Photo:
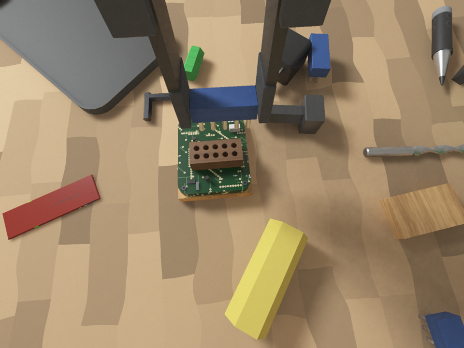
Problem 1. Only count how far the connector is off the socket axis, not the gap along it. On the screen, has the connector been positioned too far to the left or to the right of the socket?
It has been positioned too far to the right.

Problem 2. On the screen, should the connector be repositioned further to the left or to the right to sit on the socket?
It should be repositioned further to the left.

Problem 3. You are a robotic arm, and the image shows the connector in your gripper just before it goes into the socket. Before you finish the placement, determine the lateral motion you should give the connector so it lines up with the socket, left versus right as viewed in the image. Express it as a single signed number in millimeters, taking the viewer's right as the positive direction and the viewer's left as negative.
-9.3 mm

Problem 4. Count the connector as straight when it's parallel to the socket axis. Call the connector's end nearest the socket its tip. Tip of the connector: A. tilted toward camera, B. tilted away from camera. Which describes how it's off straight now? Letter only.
A

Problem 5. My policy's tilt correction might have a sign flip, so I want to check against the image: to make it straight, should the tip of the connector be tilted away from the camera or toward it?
The tip should be tilted away from the camera.
